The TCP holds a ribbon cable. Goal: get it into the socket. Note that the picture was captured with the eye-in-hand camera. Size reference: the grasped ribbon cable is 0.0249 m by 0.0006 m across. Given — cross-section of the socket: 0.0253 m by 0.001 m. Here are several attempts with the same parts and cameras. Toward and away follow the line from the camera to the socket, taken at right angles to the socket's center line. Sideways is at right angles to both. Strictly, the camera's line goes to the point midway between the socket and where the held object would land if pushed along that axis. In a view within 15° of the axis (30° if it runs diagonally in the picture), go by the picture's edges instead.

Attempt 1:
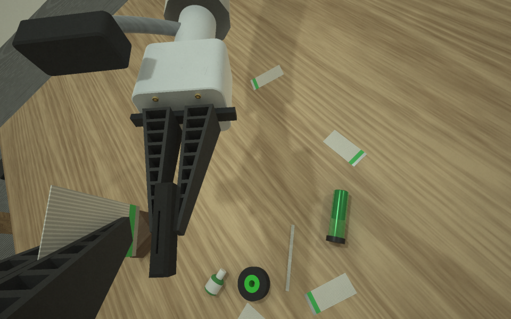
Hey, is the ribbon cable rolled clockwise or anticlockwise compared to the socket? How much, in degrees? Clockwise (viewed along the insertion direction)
0°

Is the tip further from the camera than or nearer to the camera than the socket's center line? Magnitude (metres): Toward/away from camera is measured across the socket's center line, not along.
0.000 m

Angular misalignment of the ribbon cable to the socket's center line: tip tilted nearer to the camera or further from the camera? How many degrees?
0°

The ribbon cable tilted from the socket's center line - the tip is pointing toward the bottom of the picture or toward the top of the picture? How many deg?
0°

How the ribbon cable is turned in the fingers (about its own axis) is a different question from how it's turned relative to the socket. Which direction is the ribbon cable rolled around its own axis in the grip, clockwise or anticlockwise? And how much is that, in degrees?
0°

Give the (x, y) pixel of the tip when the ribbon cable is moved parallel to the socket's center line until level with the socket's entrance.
[157, 231]

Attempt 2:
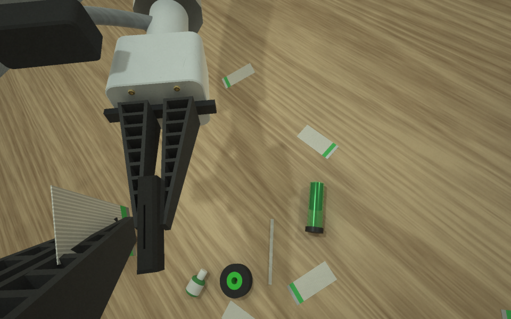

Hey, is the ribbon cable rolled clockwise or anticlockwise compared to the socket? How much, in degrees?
10° anticlockwise

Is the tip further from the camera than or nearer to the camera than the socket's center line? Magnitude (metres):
0.001 m nearer

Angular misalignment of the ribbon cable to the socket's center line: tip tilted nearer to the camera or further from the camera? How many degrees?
0°

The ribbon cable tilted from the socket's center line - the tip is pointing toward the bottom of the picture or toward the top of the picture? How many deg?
0°

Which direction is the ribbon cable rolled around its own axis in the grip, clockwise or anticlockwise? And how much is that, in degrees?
14° anticlockwise

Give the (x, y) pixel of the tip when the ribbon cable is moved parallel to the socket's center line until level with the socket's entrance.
[144, 232]

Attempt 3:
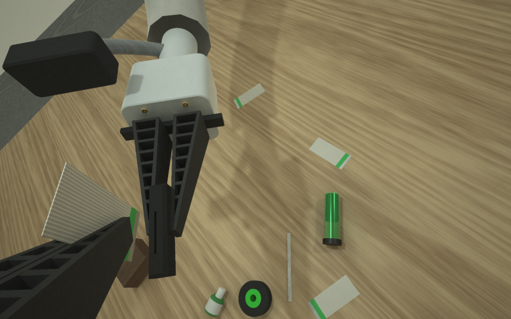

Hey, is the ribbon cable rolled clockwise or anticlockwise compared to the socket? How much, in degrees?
6° clockwise

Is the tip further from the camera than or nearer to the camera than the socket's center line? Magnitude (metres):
0.002 m nearer

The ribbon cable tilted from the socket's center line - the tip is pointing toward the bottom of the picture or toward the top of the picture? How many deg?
6° down

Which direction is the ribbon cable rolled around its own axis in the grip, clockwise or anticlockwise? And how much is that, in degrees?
0°

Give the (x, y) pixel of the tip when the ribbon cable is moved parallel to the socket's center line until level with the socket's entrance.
[155, 240]

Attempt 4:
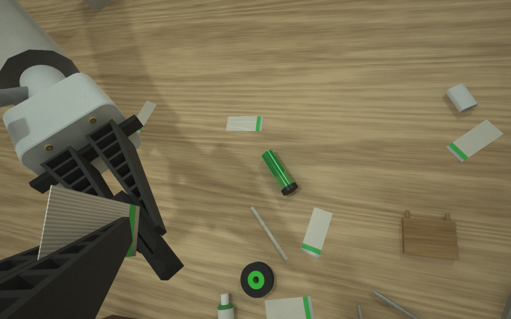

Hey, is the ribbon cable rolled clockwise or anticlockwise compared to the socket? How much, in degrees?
41° clockwise

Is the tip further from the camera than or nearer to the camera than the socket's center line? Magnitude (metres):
0.002 m nearer

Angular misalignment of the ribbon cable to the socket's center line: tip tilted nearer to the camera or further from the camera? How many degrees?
1° nearer

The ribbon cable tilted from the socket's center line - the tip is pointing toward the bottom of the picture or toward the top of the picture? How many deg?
10° up

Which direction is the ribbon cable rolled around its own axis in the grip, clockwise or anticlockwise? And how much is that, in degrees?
0°

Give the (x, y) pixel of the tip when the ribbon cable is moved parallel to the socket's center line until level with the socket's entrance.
[144, 234]

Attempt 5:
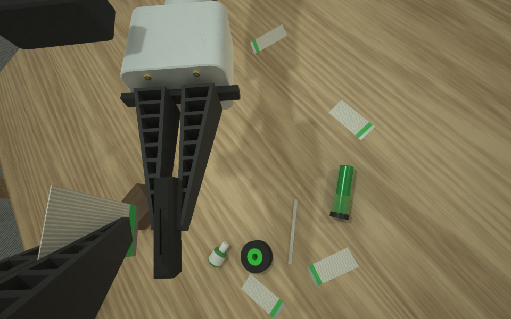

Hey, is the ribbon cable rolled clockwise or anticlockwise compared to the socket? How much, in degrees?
0°

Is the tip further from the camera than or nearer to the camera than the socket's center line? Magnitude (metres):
0.006 m further

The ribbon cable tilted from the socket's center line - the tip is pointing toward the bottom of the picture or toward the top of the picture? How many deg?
8° down

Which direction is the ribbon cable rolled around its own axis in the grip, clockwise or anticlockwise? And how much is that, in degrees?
0°

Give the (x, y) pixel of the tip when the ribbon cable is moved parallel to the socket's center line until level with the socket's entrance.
[149, 227]
